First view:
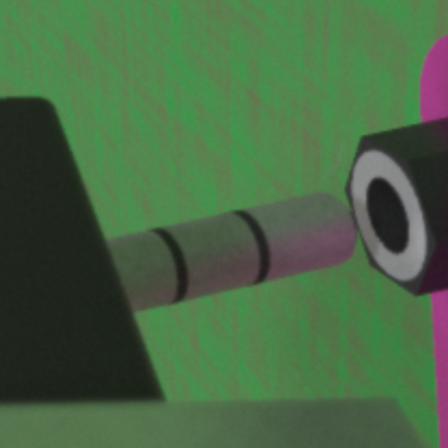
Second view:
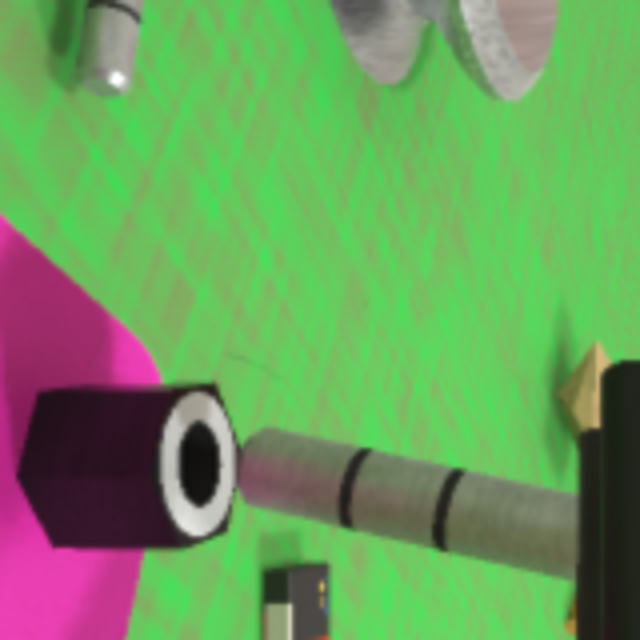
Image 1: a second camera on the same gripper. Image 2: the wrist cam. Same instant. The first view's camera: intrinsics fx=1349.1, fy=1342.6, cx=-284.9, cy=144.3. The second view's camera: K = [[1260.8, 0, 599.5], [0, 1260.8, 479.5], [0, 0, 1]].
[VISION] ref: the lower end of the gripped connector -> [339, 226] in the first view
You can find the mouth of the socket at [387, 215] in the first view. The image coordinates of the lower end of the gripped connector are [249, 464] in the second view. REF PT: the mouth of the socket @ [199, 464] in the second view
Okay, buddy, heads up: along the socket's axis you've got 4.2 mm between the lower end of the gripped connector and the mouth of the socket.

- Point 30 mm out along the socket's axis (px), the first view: [41, 291]
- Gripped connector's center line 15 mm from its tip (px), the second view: [429, 505]
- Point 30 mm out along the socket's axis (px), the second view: [573, 463]
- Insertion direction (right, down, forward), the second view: [-0.98, 0.00, 0.20]
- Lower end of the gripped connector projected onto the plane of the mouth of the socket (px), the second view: [199, 464]
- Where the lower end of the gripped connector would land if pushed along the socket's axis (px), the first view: [387, 215]

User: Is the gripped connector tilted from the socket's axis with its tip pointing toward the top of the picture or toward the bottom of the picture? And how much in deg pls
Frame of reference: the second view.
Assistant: 12° up

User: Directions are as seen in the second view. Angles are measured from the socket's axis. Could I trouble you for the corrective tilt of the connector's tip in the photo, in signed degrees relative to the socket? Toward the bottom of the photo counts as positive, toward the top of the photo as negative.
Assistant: +12°

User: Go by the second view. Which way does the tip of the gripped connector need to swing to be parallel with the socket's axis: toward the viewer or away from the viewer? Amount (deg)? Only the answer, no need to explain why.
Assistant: 0°
